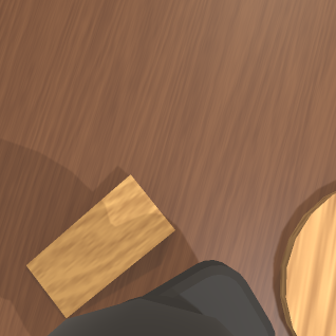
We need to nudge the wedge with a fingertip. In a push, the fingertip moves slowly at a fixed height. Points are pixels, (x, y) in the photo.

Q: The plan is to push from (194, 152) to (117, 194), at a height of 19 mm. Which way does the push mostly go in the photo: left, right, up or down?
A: left

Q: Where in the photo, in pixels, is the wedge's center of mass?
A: (113, 236)

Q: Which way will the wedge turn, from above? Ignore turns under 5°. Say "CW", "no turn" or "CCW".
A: CCW
